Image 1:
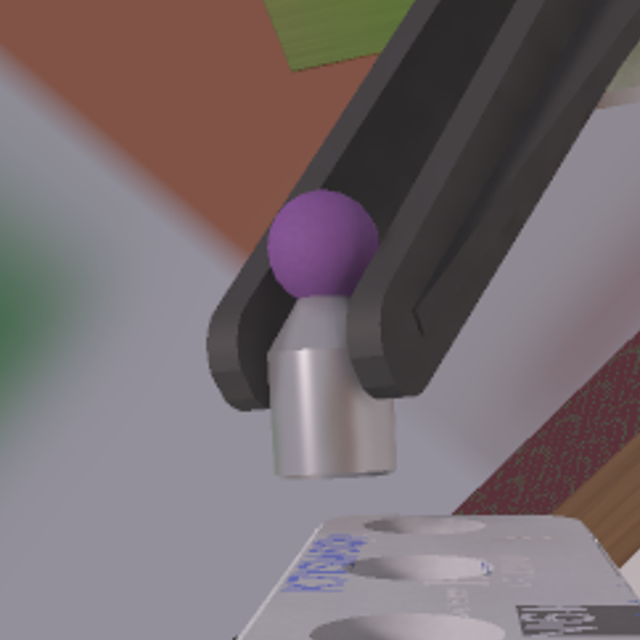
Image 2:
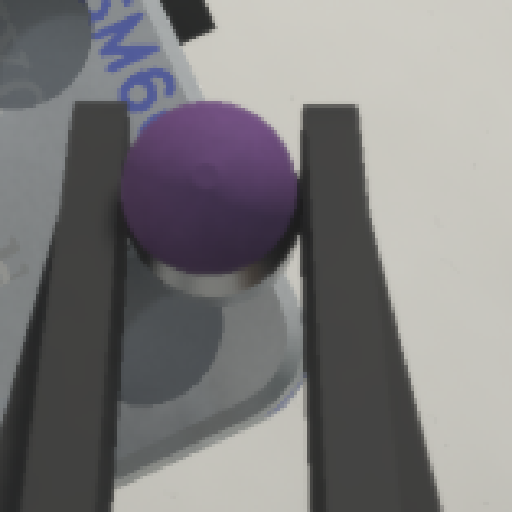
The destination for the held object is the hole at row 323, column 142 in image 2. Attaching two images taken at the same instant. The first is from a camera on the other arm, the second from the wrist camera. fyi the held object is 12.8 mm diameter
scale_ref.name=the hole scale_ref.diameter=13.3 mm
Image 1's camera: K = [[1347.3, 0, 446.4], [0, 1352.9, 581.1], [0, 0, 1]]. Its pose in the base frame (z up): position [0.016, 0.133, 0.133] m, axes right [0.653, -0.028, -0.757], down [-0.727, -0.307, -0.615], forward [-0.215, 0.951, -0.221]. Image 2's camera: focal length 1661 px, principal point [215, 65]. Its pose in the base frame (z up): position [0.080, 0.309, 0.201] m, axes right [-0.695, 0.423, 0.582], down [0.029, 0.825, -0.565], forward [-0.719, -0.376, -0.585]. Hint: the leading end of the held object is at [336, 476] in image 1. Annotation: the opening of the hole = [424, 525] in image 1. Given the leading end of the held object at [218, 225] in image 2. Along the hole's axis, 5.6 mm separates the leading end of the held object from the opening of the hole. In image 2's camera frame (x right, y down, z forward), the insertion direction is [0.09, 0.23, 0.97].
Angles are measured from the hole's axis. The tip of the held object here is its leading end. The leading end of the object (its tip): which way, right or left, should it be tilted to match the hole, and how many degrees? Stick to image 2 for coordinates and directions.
Right, 3.7°
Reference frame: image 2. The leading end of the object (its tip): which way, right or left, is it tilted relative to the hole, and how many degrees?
Left, 3.7°
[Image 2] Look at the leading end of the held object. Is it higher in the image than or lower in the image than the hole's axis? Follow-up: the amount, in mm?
higher, 7 mm
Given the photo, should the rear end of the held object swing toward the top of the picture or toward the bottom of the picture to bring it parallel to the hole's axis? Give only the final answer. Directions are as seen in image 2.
up
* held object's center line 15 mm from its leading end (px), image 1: [328, 329]
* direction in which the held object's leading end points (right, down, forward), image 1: [0.04, 0.99, 0.12]
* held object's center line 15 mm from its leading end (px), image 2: [212, 202]
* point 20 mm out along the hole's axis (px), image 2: [103, 300]
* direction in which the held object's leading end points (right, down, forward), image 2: [0.03, 0.20, 0.98]
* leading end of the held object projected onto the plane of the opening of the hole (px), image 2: [224, 234]
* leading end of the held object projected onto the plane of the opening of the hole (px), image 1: [336, 530]
